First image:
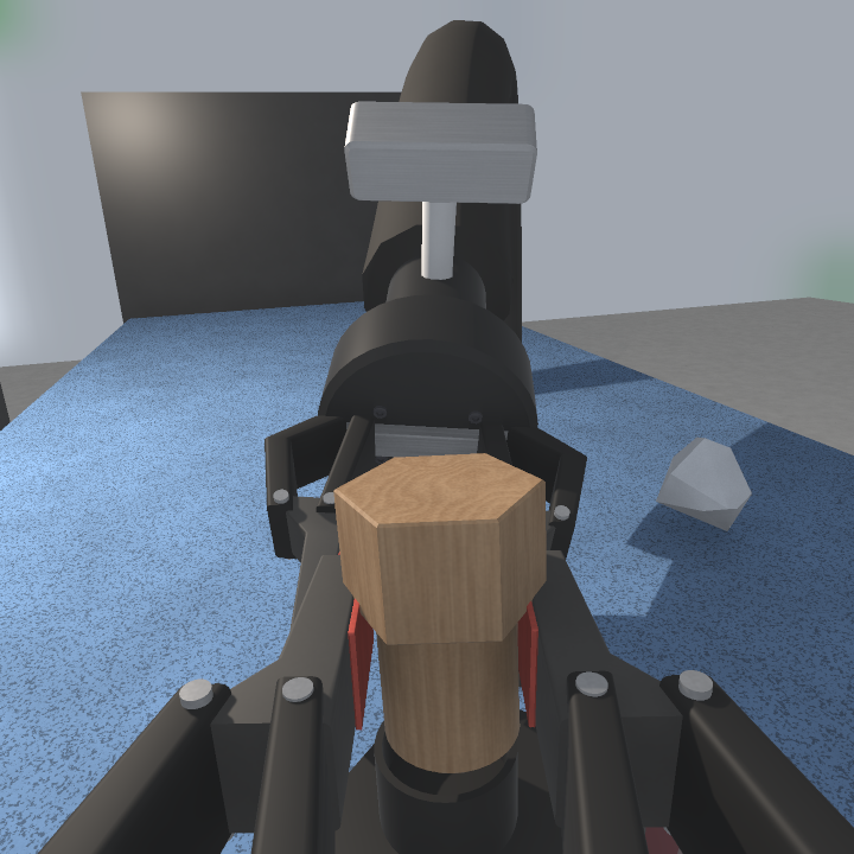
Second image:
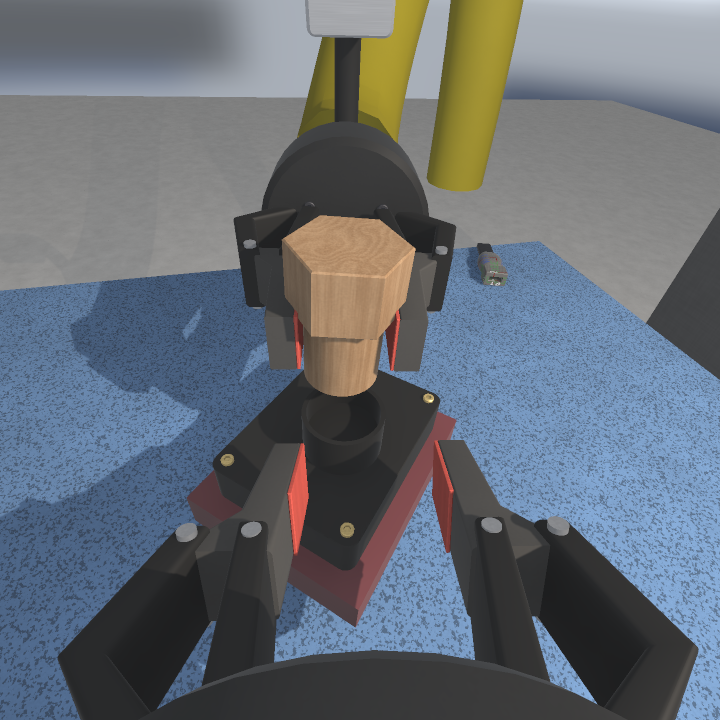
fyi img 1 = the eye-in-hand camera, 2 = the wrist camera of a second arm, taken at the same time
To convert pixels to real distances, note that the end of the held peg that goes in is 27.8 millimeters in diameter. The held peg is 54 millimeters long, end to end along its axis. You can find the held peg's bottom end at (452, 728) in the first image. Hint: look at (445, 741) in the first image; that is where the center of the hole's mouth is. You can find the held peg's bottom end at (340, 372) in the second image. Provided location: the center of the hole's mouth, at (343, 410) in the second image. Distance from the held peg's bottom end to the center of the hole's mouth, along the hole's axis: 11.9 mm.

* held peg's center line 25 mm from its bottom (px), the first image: (446, 622)
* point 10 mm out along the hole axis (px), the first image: (444, 705)
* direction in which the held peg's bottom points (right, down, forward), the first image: [0.06, 0.96, 0.27]
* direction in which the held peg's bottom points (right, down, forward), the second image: [-0.08, 0.72, 0.69]
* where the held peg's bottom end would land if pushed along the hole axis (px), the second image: (339, 393)
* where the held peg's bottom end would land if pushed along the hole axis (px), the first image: (454, 773)
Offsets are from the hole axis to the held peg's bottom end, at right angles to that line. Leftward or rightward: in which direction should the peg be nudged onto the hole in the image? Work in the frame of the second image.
Rightward
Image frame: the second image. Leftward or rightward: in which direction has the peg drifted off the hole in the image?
Leftward
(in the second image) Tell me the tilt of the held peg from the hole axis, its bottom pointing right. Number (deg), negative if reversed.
-1
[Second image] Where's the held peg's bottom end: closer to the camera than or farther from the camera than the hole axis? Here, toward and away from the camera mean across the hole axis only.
farther
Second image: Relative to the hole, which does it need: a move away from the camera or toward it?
toward
